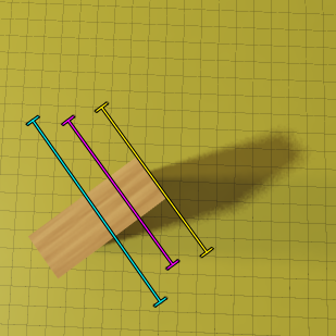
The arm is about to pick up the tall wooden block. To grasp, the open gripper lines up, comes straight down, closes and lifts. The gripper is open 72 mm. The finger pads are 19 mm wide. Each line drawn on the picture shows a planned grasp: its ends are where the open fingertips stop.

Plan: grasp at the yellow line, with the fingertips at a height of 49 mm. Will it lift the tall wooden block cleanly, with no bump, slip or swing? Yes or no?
Yes
